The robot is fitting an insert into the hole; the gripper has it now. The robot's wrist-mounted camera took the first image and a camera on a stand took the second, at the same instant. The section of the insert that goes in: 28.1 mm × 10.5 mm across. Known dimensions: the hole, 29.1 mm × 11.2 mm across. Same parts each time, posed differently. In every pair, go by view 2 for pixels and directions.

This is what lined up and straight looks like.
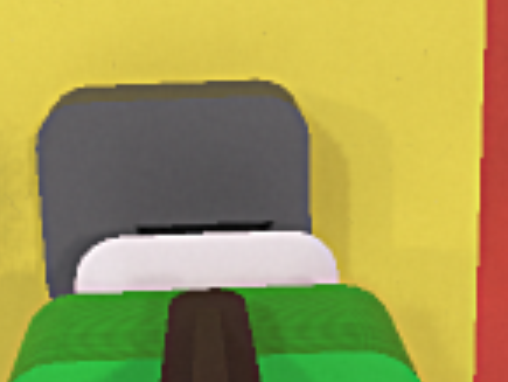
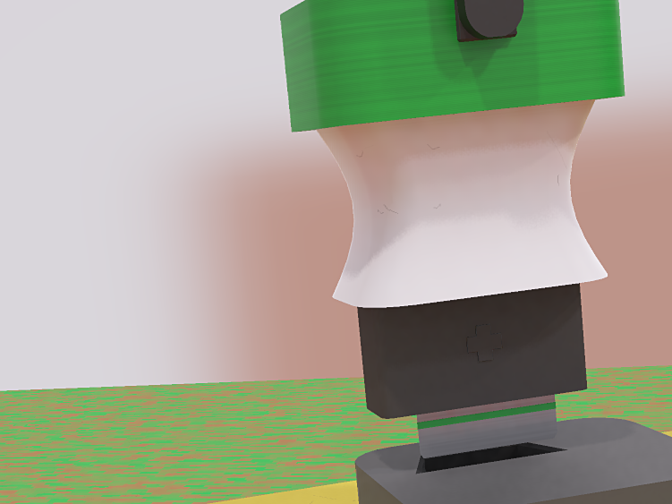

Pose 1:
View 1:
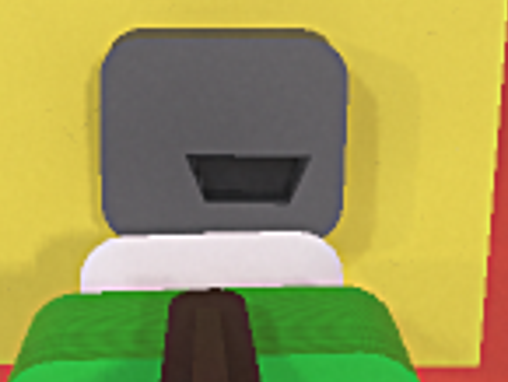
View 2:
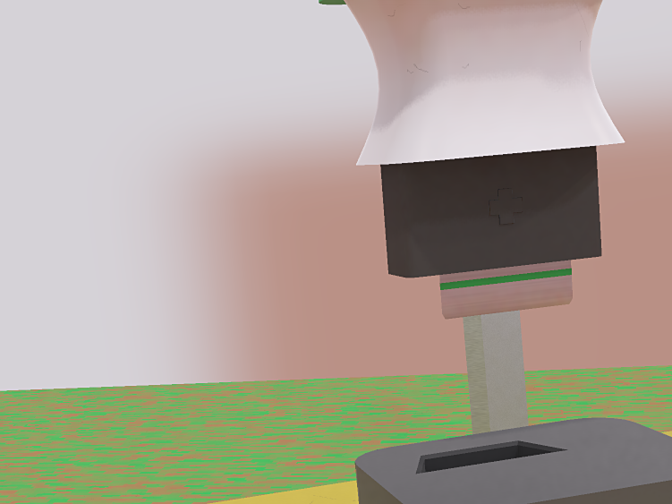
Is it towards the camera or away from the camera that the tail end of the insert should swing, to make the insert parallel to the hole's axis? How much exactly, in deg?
0°
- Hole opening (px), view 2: [481, 454]
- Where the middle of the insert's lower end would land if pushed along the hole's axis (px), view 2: [508, 438]
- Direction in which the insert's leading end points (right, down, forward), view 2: [0.09, 0.99, 0.13]
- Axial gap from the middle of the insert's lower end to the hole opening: 27.0 mm

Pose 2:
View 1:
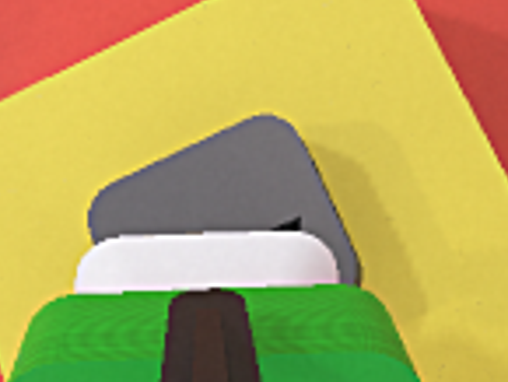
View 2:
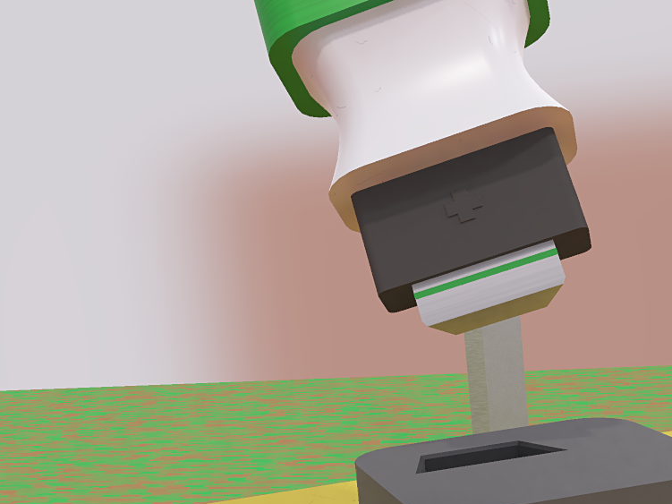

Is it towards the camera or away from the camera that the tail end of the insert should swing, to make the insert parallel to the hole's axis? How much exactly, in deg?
Towards, 28°
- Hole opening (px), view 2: [481, 454]
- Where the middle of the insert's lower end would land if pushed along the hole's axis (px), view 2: [509, 453]
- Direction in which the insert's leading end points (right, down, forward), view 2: [0.21, 0.90, -0.37]
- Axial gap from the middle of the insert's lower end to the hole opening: 27.9 mm

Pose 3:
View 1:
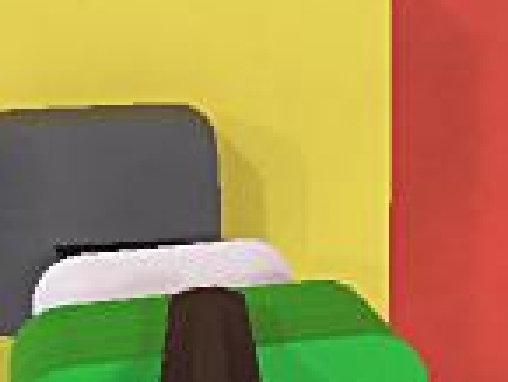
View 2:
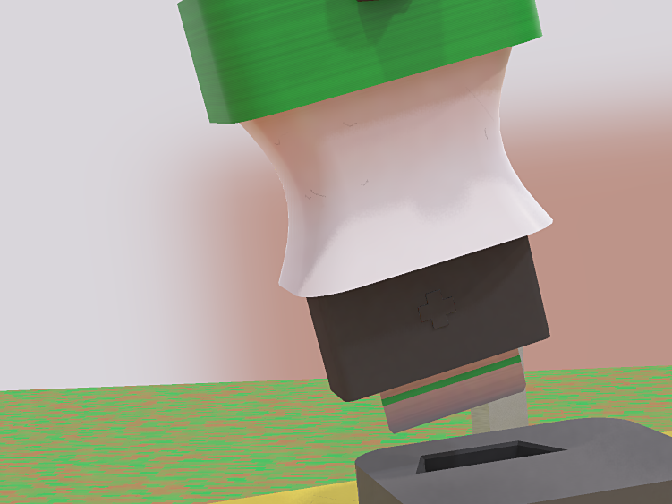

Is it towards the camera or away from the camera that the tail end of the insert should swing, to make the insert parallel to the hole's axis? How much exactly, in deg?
Away, 6°
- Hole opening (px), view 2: [481, 454]
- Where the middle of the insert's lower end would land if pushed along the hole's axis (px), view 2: [455, 462]
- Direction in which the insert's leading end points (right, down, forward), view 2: [0.26, 0.94, 0.21]
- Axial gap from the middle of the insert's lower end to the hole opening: 11.1 mm

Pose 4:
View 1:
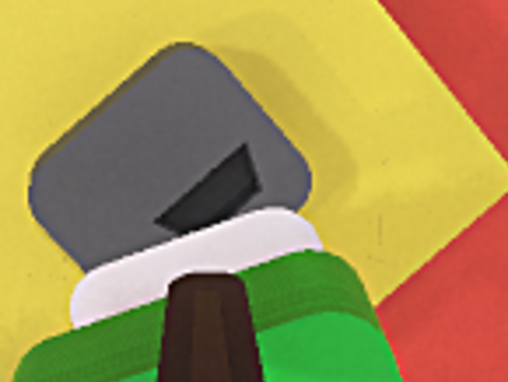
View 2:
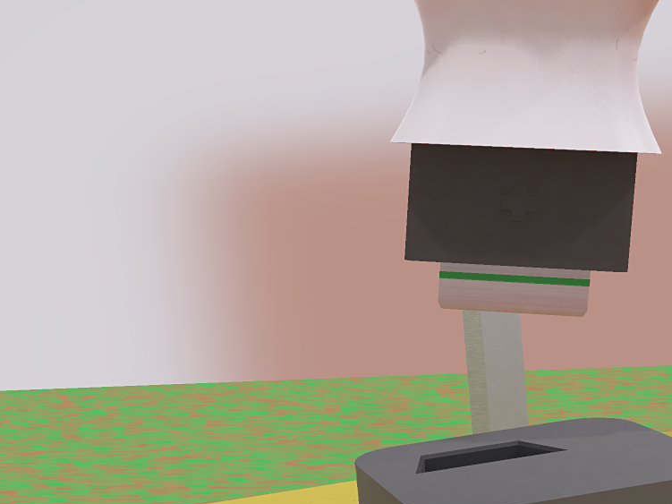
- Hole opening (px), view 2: [481, 454]
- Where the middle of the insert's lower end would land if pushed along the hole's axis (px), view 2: [521, 448]
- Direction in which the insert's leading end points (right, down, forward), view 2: [-0.04, 0.99, 0.14]
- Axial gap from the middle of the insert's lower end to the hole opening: 28.0 mm
